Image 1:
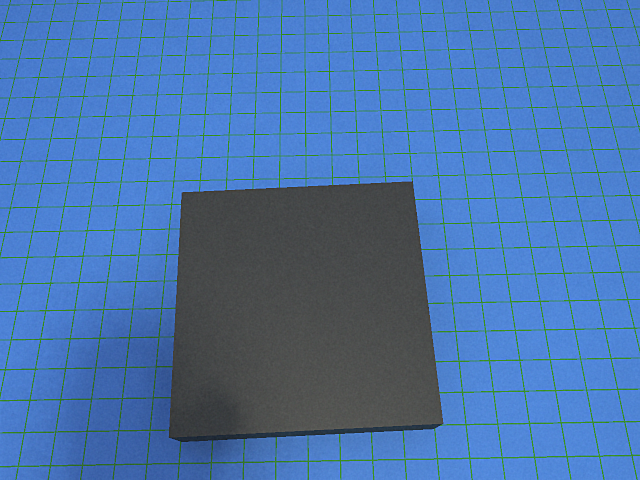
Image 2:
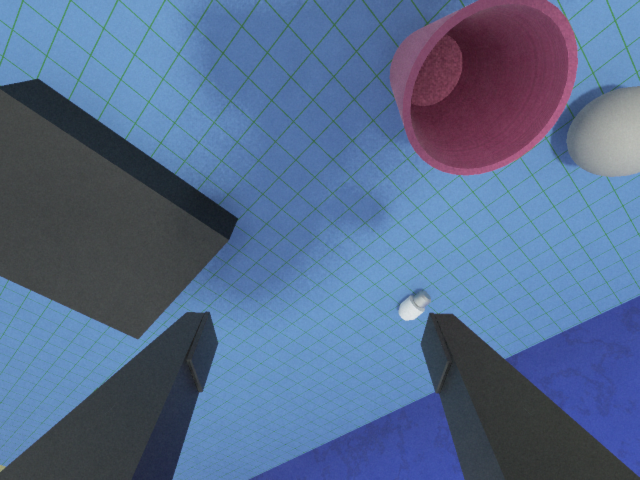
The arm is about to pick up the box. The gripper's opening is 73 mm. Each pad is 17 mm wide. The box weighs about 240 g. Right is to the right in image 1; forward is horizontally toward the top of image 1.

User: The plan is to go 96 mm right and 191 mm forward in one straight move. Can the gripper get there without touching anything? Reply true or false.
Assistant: true
